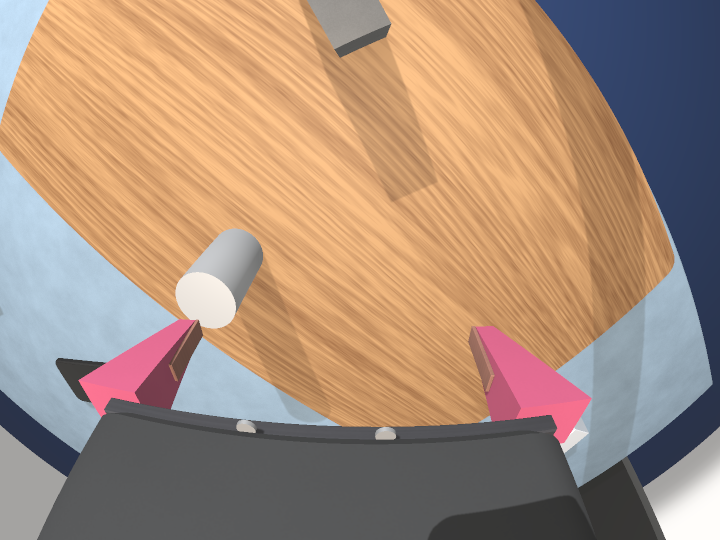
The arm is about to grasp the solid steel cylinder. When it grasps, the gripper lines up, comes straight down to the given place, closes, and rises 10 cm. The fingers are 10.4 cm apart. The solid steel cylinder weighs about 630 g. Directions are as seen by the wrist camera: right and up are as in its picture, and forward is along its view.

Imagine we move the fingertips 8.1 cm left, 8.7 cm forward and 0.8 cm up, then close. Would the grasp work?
Yes
